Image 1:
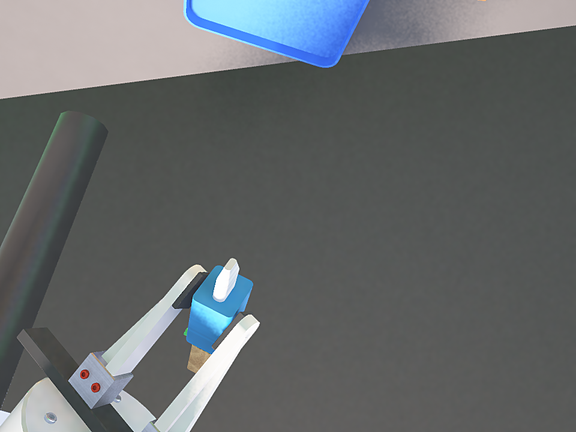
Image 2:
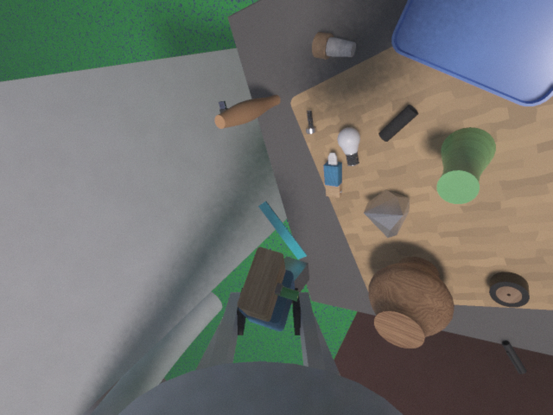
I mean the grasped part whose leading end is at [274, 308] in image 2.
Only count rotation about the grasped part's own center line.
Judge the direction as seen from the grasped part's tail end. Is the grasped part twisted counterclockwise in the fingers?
No

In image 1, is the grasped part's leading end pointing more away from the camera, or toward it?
Toward

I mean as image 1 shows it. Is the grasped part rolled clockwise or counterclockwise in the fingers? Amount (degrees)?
Counterclockwise, 18°
